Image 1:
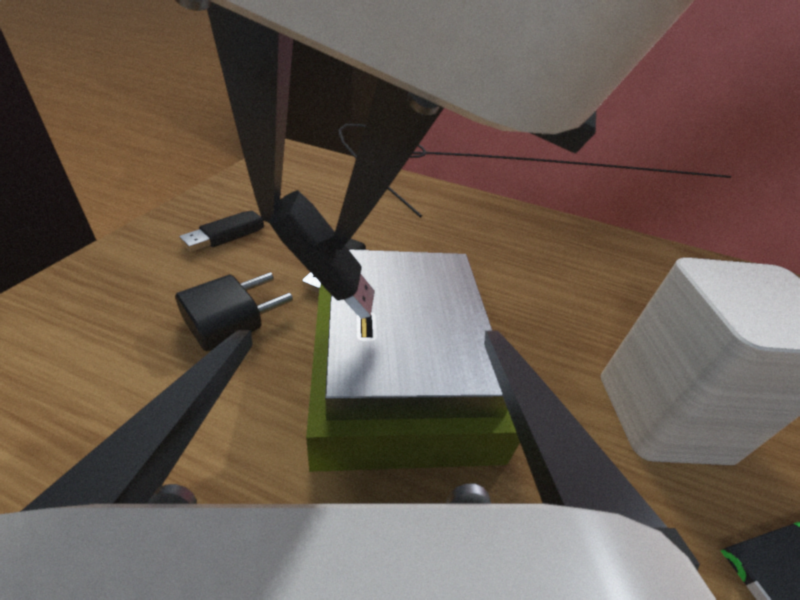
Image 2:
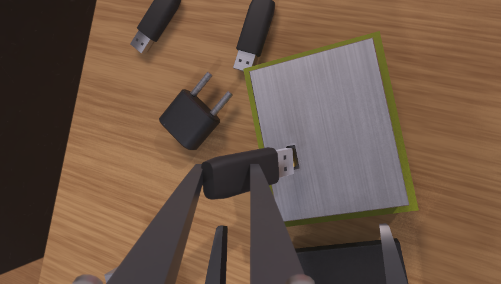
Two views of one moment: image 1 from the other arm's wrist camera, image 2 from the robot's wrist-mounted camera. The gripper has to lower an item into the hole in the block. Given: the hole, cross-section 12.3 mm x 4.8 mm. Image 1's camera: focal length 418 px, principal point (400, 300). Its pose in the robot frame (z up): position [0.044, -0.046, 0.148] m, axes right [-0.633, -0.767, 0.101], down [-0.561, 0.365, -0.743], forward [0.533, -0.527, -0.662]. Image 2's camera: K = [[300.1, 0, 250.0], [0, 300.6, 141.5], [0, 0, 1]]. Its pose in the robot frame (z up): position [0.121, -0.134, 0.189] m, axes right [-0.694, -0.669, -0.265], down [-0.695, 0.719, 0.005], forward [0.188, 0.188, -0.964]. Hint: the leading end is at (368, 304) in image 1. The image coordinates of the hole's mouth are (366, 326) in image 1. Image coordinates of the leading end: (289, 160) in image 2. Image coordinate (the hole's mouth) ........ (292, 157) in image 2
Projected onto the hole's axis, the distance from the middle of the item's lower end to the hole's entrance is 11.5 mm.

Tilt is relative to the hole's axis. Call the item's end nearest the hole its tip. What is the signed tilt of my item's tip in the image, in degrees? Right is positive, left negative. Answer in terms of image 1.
34.2°
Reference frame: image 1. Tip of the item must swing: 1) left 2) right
1
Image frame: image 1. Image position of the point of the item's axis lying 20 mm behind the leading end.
(335, 266)
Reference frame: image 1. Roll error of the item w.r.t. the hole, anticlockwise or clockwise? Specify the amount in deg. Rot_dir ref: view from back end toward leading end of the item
11.0° clockwise
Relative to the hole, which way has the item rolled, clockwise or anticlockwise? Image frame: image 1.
Clockwise
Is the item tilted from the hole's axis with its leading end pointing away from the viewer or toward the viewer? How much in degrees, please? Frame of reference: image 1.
3.3° away
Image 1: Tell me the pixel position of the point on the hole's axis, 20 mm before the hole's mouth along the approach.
(369, 284)
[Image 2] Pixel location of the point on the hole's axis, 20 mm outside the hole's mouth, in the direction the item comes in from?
(286, 160)
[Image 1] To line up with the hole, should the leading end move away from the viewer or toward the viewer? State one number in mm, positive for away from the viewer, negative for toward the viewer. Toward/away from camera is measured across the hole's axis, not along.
0.9
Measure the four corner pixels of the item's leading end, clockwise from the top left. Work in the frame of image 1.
(365, 294), (375, 290), (371, 316), (360, 319)
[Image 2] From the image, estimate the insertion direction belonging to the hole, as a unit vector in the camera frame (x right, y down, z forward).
[0.27, 0.00, 0.96]
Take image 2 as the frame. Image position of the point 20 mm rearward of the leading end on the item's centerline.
(258, 168)
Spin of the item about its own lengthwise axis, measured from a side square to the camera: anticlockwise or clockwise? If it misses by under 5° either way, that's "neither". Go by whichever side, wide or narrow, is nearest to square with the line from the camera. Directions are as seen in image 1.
Clockwise
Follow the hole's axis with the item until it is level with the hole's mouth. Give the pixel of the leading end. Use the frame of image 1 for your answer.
(366, 327)
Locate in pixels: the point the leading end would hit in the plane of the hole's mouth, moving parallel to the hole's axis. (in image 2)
(293, 159)
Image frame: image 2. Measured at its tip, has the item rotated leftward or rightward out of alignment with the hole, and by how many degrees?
Rightward, 33.5°
